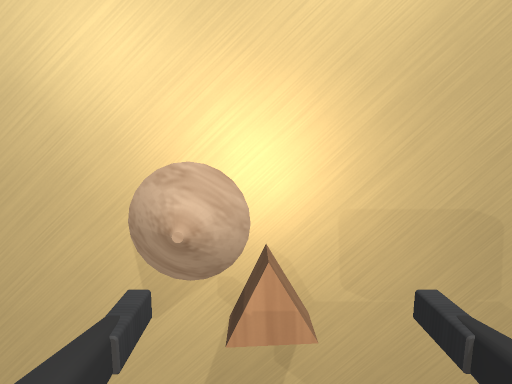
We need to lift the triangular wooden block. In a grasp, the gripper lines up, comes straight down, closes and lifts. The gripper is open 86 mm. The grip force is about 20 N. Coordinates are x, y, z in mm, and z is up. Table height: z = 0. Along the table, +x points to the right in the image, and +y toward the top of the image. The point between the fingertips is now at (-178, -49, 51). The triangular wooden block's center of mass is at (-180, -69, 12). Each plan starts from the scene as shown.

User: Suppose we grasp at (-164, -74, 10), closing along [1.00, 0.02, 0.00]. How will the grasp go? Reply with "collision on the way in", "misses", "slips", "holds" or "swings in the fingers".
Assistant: holds

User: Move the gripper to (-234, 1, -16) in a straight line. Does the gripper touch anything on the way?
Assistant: Yes

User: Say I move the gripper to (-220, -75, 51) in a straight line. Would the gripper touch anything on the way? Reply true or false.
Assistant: false
